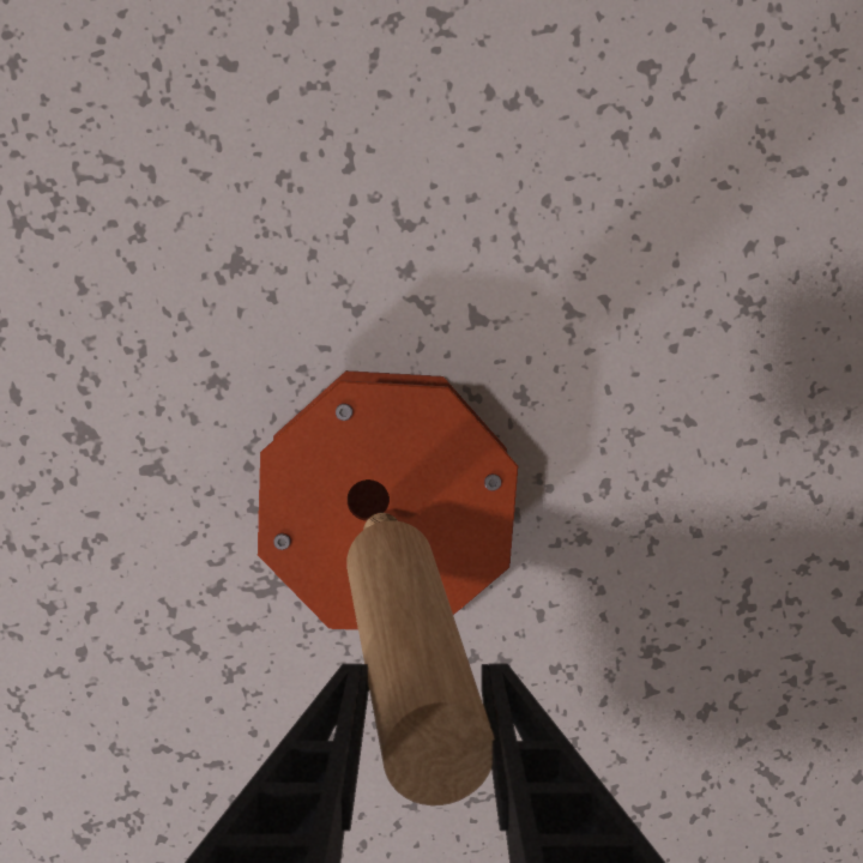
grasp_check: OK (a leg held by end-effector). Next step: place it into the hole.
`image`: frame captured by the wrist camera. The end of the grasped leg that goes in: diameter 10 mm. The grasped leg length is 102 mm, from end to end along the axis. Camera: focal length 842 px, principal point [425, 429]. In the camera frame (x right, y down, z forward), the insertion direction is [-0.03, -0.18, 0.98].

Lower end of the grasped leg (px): [381, 530]
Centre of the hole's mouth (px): [368, 500]
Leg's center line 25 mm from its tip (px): [390, 564]
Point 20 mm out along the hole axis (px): [365, 521]
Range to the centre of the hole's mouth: 22.4 cm
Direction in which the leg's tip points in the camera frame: [-0.13, -0.19, 0.97]
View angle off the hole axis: 15°
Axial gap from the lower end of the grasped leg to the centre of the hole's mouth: 6.1 mm
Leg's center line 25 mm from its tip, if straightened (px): [379, 562]
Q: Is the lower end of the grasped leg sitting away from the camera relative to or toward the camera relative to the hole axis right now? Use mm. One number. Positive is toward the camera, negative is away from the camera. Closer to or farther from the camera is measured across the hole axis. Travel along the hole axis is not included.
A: -6.0
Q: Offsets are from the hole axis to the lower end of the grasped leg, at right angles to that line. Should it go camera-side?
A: Yes.
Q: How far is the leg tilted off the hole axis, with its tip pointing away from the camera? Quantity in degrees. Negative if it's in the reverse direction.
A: -1
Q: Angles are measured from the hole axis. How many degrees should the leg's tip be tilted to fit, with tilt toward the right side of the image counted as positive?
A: 6°
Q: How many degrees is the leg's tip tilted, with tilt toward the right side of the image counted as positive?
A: -6°
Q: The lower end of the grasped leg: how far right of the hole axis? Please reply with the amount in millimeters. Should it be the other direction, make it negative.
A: 4.3
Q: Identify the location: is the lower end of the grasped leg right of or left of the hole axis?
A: Right
